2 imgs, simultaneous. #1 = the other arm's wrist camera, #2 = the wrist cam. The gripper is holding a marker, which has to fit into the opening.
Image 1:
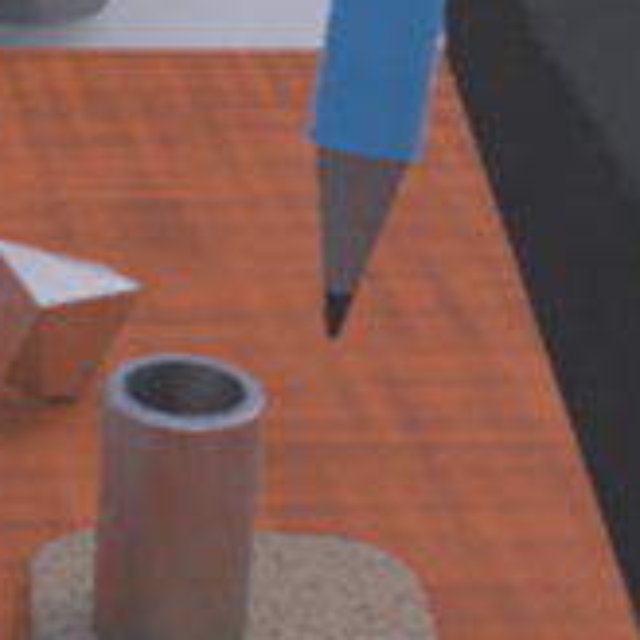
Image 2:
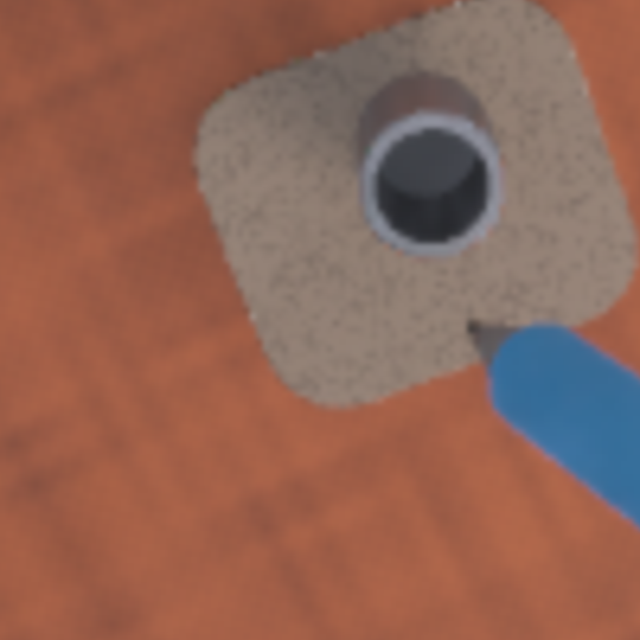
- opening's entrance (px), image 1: [184, 388]
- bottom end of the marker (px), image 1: [331, 338]
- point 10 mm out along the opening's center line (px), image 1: [190, 299]
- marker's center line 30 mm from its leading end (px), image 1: [380, 46]
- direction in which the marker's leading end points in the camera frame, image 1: [-0.16, 0.99, 0.02]
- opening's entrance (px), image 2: [432, 186]
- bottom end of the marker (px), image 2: [471, 326]
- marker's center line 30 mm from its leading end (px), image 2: [583, 408]
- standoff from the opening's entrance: 6.7 mm
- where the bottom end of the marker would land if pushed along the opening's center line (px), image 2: [468, 310]
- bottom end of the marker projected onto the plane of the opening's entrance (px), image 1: [326, 397]

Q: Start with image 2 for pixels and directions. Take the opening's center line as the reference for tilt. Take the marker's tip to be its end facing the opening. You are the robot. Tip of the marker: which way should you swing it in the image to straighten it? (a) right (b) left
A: a

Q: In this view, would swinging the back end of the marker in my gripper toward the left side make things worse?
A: No

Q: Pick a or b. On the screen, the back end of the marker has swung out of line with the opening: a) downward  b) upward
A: a

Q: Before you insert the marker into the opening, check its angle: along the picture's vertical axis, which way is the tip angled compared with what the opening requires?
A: Up

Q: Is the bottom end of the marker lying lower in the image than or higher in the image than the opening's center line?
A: lower
